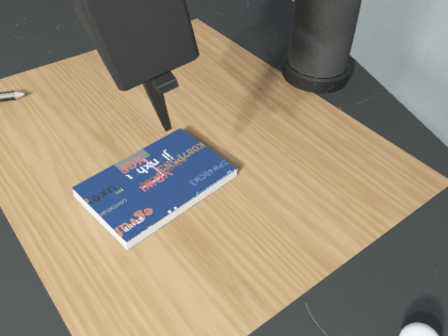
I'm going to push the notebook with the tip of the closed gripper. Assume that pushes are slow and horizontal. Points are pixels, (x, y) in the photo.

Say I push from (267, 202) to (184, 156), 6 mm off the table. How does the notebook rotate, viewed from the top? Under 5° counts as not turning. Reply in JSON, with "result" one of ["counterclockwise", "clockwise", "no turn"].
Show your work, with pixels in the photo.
In the photo, it goes mostly left.
The center of mass is at (157, 181).
The push's line passes above the center of mass.
Pushing left, above the center of mass, turns it counterclockwise.
Answer: {"result": "counterclockwise"}
